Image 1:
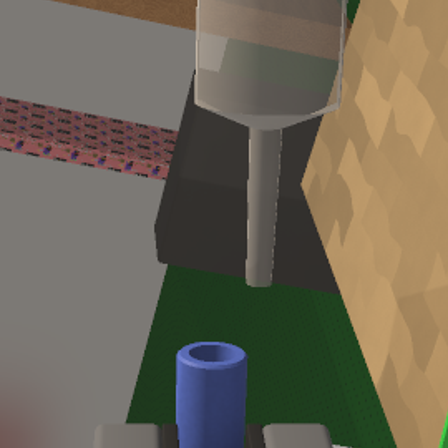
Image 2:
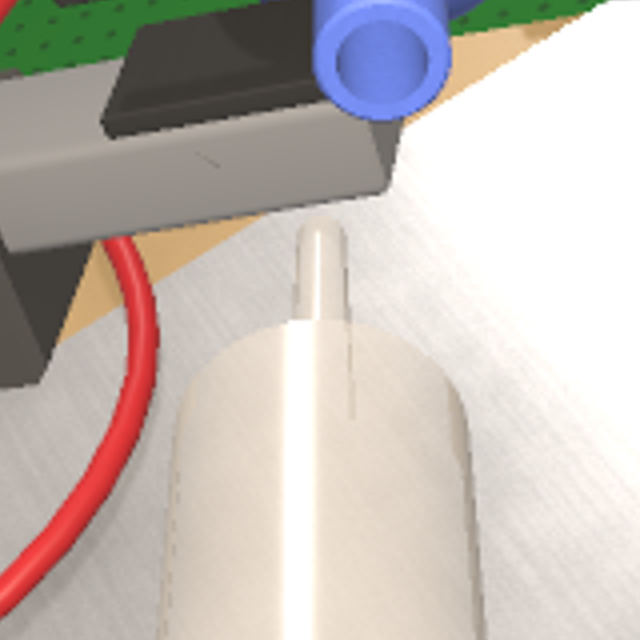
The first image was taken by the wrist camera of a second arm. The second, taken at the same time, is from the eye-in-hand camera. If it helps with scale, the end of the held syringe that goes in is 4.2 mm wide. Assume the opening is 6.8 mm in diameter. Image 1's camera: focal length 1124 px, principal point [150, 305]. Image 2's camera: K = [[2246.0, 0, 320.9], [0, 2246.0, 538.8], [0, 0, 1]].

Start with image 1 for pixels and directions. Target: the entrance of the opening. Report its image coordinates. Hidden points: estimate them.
[212, 353]
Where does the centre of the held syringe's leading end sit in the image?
[258, 283]
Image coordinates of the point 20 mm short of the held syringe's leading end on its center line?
[265, 135]
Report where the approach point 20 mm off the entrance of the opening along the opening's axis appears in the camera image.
[216, 218]
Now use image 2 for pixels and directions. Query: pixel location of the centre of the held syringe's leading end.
[321, 236]
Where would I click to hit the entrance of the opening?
[382, 62]
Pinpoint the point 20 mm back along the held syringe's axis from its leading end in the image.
[321, 403]
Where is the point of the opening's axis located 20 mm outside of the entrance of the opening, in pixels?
[388, 206]
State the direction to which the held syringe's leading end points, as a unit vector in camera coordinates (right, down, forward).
[0.00, -0.64, 0.77]
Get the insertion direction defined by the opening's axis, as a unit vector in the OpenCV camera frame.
[0.00, -0.64, 0.77]
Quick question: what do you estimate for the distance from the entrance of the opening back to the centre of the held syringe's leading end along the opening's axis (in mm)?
13
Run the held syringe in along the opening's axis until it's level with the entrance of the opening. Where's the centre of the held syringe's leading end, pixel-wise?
[321, 146]
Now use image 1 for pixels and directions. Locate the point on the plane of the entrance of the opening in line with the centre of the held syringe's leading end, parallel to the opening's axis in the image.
[254, 369]
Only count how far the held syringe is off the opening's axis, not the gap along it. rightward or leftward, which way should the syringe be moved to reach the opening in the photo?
leftward
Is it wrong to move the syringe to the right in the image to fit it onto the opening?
Yes
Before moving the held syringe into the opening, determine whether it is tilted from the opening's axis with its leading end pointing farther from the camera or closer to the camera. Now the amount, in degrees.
0°
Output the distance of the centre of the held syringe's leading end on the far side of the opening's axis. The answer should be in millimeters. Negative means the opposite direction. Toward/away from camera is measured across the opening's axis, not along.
-6
